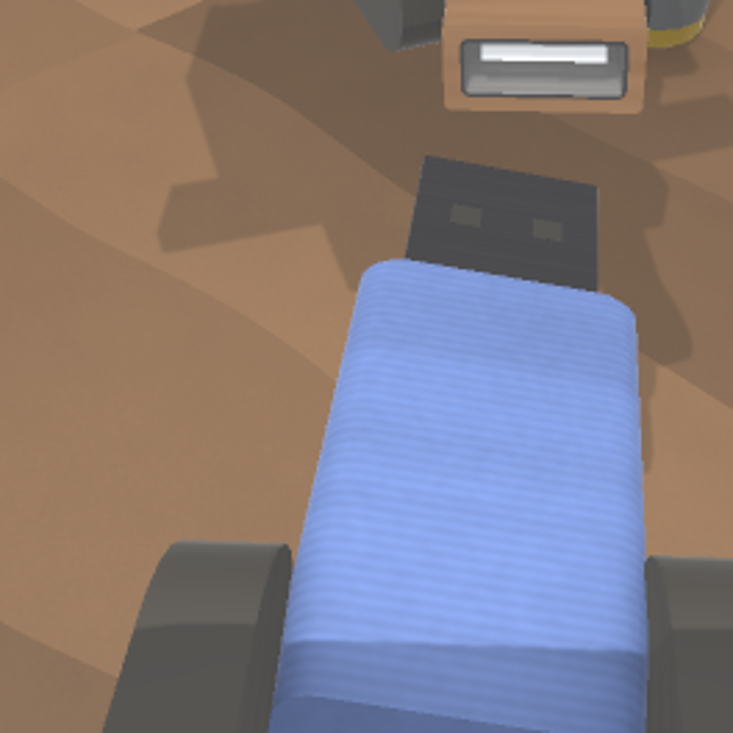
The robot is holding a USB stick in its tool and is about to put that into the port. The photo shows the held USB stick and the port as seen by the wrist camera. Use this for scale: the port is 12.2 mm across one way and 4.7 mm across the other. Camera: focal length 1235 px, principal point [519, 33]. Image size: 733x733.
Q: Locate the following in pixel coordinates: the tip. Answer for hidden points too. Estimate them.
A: [505, 193]
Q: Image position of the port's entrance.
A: [544, 69]
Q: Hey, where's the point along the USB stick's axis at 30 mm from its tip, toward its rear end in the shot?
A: [468, 588]
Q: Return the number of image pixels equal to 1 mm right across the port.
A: 13.0
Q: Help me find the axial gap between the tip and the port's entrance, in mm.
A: 13.1 mm
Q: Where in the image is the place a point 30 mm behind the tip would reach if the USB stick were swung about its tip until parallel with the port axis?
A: [485, 596]
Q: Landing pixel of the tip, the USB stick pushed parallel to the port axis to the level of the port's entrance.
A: [511, 84]
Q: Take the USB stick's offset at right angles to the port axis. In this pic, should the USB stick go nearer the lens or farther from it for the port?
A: Nearer
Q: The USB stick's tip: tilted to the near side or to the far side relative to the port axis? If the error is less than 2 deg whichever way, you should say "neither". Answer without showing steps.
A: neither
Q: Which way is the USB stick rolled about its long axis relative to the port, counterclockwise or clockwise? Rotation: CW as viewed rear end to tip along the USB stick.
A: clockwise
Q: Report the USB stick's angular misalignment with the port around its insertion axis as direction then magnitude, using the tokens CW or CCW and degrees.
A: CW 10
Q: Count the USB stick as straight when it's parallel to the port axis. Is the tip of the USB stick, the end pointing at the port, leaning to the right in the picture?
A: Yes
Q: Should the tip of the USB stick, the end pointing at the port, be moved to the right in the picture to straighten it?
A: No
